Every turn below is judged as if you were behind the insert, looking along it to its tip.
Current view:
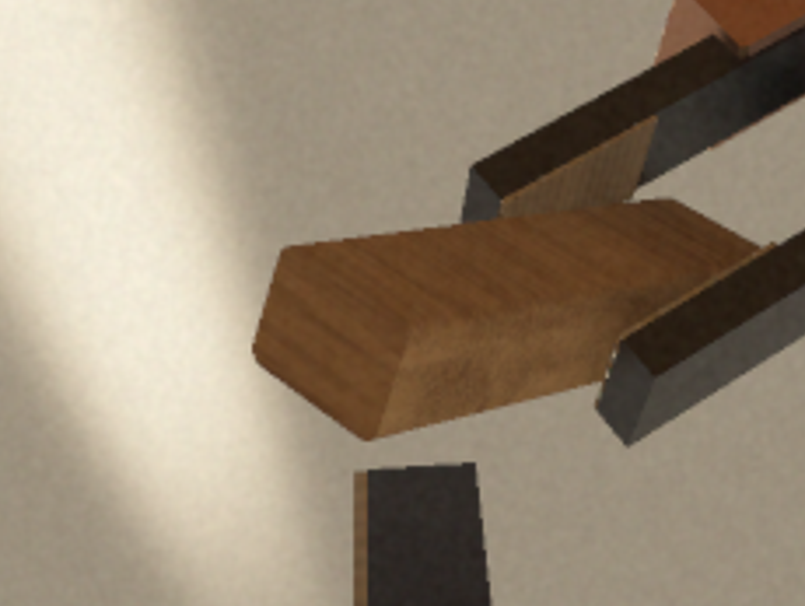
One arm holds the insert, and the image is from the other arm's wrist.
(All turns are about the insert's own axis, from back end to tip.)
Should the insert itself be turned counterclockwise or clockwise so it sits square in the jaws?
Counterclockwise
